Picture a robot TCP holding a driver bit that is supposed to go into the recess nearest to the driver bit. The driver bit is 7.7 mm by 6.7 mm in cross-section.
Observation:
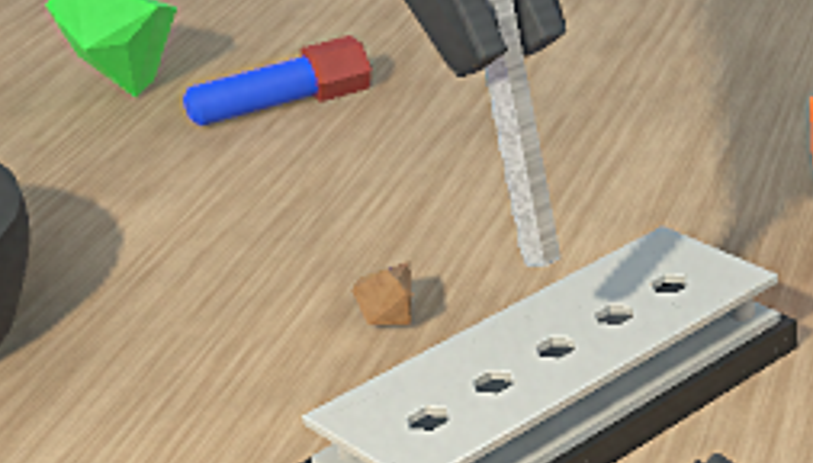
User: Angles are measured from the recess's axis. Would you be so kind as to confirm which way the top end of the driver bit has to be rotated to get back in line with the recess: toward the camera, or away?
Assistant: Toward
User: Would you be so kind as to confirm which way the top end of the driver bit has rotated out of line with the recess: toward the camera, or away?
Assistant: Away
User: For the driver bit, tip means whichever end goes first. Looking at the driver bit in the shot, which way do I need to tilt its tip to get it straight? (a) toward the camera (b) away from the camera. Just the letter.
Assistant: b
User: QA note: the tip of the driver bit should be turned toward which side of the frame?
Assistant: Left
